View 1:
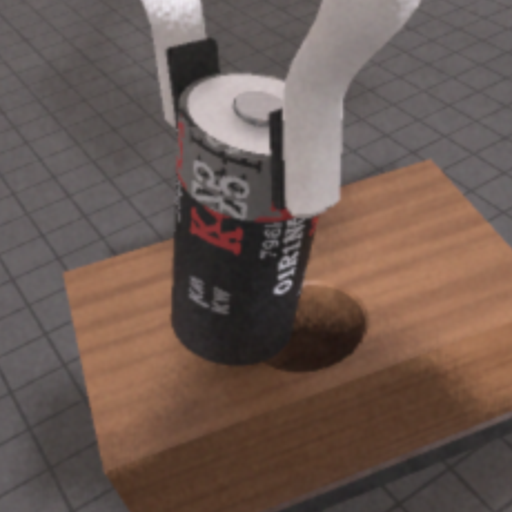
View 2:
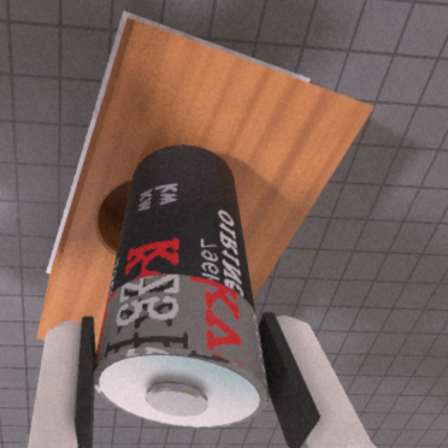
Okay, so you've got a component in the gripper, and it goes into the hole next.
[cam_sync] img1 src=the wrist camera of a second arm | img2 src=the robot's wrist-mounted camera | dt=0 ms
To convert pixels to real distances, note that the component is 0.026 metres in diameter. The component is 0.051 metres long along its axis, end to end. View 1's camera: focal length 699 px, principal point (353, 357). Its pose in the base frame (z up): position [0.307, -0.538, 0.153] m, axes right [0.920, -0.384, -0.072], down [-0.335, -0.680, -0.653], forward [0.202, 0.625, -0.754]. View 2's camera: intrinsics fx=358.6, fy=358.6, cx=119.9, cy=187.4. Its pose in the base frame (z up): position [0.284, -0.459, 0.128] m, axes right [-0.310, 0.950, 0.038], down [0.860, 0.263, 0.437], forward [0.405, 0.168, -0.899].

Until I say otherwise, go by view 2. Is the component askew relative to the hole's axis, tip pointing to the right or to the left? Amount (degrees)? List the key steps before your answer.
Tip at (181, 187)
50 mm back along its center line: (176, 394)
If it were straight, that would be at (255, 353)
The difference has a component of 87.0 px to the left
At about 7.18 px/mm, that's 87.0 / 7.18 = 12.1 mm
Its tail end leans asin(12.1 / 50) = 14° that way, so its tip points to the right
Answer: 14° right
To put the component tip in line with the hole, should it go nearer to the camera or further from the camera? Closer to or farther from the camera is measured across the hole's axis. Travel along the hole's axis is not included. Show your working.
View 2: tip at (181, 187), hole at (144, 222)
View 1: tip at (232, 320), hole at (305, 323)
Let g be the gap along the axis, d the offset away from view 2's camera, and s the offset to the right in view 2
s ≈ 12.2 mm
In view 2 it looks -7.1 mm out along the axis: 0.53 g + 0.84 d - 0.1 s = -7.1
In view 1 it looks -15.3 mm across the axis (right is positive): 0.67 d - 0.75 s = -15.3
Solving: g = 3.5 mm, d = -9.2 mm
Answer: Further
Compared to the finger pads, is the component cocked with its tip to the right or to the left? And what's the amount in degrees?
10° right
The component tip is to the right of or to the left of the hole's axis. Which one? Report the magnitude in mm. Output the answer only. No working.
12.2 mm right
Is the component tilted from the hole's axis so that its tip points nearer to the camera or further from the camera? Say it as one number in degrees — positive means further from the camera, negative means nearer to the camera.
-9
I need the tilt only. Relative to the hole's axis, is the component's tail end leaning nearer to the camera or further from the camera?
Further
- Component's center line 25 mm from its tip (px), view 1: (244, 231)
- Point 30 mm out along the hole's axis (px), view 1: (285, 213)
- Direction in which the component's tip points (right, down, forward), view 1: [-0.22, 0.64, 0.73]
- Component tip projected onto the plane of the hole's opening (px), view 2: (179, 181)
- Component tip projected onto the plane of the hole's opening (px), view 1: (236, 332)
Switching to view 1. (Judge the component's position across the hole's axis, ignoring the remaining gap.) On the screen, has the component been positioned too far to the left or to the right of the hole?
It has been positioned too far to the left.
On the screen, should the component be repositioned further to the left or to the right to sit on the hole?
It should be repositioned further to the right.
